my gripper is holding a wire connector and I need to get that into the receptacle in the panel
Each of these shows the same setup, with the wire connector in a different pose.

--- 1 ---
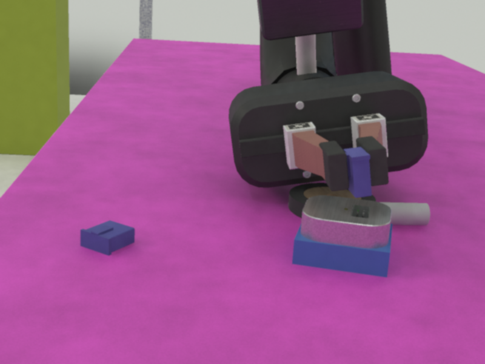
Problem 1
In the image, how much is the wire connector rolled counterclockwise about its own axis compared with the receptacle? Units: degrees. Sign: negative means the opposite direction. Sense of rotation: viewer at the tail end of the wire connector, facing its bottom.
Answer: 17

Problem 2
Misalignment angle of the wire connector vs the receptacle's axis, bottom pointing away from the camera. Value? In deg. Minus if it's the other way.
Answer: 0
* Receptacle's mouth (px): x=360, y=211

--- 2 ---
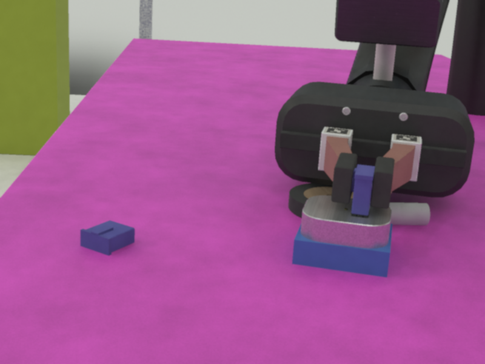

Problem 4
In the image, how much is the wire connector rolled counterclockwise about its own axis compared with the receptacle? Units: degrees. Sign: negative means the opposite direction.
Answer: 0

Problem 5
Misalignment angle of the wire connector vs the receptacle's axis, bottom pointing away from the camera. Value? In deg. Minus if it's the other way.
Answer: 0
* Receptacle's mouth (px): x=360, y=211

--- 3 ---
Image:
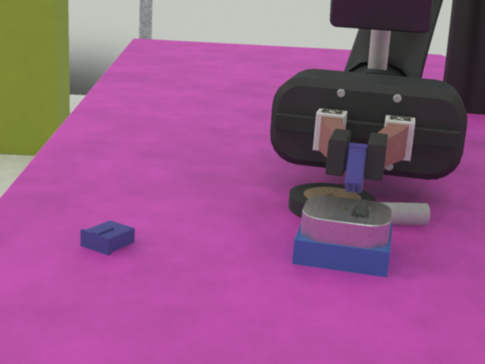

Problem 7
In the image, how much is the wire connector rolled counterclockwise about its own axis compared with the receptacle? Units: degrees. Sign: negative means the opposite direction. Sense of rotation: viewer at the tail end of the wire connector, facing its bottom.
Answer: 0

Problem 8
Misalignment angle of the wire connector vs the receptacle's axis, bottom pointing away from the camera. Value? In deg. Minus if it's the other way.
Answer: -32
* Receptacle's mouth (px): x=360, y=211

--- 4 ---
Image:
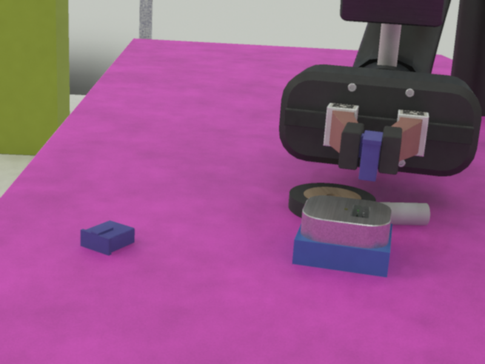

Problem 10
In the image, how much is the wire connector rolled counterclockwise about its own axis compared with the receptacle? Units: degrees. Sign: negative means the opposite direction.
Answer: 0

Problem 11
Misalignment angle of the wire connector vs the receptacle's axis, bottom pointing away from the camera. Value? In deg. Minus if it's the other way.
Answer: 1
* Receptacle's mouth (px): x=360, y=211

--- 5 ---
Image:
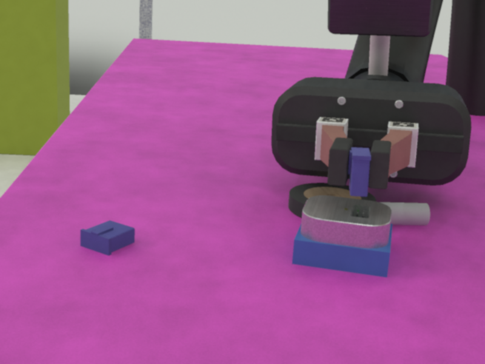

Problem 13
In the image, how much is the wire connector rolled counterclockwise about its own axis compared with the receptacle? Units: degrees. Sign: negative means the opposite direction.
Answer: 6

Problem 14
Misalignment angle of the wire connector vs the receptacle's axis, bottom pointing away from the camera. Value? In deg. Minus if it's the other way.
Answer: -2
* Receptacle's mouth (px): x=360, y=211

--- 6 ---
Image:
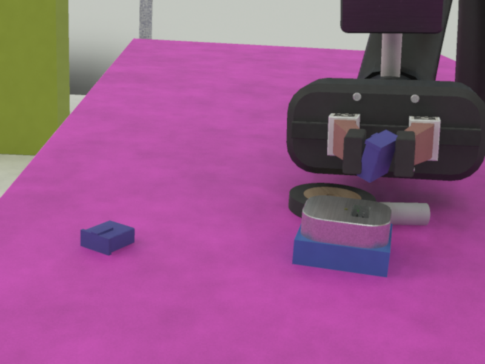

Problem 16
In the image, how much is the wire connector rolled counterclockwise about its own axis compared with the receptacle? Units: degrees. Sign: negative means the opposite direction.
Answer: -26

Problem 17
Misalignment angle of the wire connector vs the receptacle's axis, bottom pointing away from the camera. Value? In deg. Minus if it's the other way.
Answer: 13
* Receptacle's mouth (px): x=360, y=211

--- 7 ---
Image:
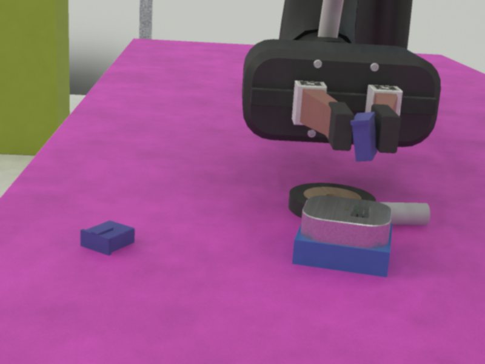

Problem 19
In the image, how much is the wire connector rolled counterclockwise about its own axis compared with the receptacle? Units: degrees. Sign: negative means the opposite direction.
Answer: -5

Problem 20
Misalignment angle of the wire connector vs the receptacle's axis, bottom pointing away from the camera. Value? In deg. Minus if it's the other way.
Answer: 0
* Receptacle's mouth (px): x=360, y=211

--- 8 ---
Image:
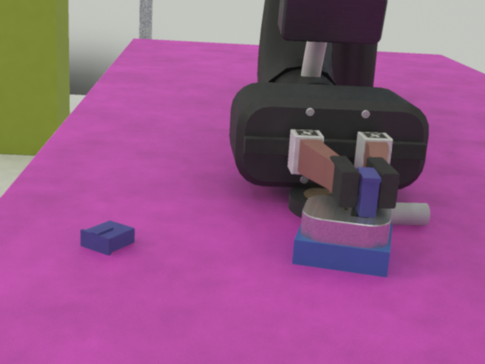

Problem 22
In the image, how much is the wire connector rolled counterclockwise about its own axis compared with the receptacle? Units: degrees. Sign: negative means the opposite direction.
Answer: 13

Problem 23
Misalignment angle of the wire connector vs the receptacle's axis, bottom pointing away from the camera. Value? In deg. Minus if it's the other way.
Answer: 0
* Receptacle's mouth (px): x=360, y=211
